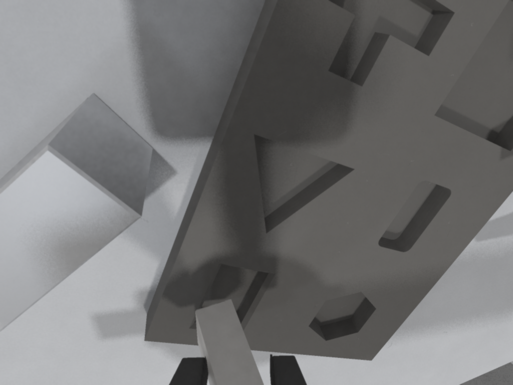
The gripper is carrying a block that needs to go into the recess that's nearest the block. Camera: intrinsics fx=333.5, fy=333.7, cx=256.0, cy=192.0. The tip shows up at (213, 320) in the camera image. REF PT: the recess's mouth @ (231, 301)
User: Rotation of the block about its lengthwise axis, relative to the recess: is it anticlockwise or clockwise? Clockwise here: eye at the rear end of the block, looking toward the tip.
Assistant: anticlockwise
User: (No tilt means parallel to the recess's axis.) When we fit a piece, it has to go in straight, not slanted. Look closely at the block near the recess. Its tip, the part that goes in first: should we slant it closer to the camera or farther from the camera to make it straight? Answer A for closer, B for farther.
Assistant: B
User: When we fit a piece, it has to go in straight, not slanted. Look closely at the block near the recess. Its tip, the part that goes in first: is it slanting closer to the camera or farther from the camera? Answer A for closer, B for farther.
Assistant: A
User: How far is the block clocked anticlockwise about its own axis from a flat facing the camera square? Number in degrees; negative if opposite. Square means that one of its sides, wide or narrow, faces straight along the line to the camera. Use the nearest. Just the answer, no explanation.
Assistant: -8
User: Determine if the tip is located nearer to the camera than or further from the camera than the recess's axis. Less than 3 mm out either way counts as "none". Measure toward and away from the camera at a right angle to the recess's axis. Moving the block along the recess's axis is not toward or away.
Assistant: none
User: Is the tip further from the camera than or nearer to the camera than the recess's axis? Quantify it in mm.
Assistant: nearer, 0.4 mm
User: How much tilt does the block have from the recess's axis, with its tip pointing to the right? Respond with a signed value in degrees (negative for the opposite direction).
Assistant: -11
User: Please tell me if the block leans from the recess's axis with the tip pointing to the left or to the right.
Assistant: left
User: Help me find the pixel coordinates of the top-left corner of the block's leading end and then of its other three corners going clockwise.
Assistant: (196, 309), (229, 299), (227, 329), (198, 340)
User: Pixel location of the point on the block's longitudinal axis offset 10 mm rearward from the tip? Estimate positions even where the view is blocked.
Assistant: (222, 348)
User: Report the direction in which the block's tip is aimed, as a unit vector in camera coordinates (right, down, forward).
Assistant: [-0.38, -0.65, 0.66]
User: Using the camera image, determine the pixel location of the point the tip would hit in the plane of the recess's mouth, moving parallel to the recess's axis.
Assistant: (211, 304)
